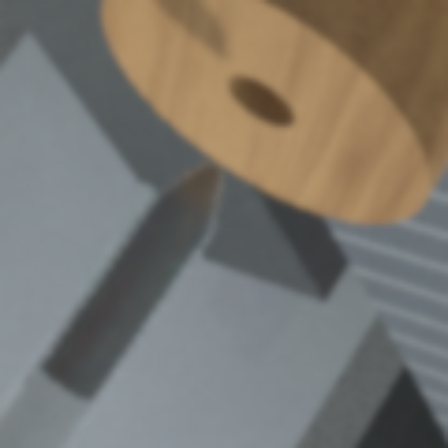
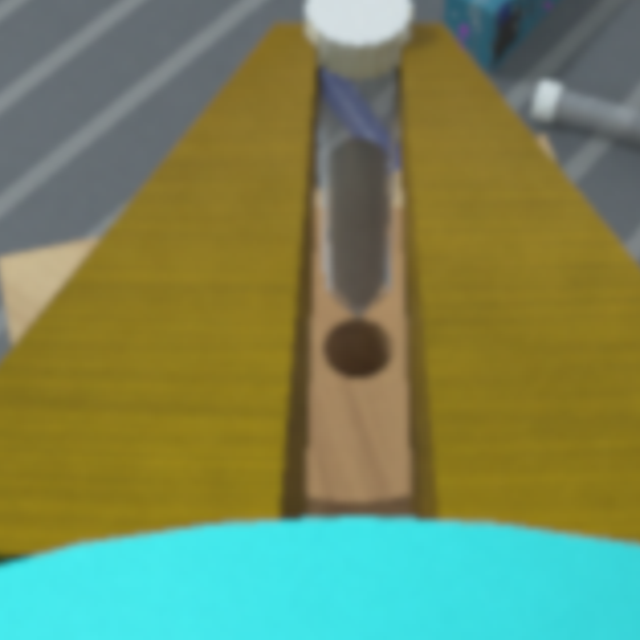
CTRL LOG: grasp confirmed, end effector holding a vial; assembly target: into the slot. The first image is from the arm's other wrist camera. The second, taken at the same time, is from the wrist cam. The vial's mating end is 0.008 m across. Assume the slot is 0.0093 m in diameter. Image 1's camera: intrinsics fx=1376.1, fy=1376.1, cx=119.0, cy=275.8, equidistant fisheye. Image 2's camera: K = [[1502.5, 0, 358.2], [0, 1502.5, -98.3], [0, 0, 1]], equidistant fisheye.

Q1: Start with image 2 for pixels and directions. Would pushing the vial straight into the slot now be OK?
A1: Yes. It's lined up and straight, so slide it straight in.
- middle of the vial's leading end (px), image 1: (217, 164)
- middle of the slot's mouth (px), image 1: (260, 101)
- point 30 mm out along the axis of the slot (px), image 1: (122, 303)
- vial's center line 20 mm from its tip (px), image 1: (123, 301)
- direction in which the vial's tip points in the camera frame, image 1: [0.55, -0.79, 0.27]
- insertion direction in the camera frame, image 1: [0.55, -0.79, 0.27]
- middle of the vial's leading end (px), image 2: (358, 310)
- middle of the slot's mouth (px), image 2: (358, 348)
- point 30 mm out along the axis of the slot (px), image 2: (358, 220)
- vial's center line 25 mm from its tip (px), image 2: (358, 196)
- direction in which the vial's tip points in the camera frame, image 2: [0.00, 0.72, 0.69]
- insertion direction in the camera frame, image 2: [0.00, 0.72, 0.69]
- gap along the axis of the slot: 9.8 mm
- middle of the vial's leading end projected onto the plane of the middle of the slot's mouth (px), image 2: (358, 348)
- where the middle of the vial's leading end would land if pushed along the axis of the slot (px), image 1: (260, 101)
